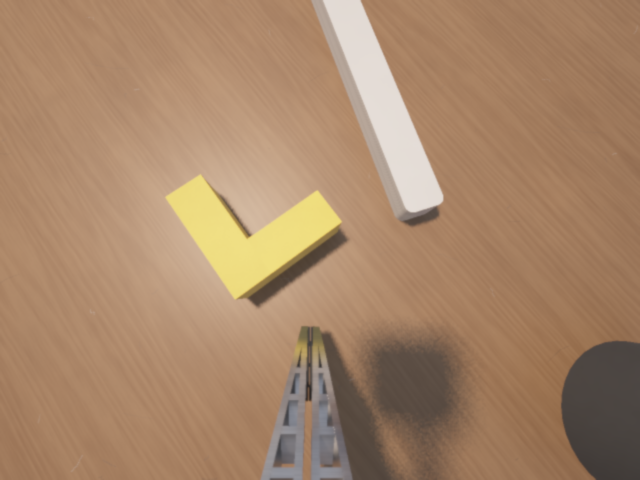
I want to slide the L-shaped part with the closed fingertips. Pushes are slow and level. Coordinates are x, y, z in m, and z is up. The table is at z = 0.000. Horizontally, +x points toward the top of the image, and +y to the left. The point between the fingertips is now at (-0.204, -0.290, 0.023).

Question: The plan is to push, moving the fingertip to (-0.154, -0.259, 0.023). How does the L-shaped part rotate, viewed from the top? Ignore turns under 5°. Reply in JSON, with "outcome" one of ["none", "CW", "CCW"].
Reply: {"outcome": "none"}
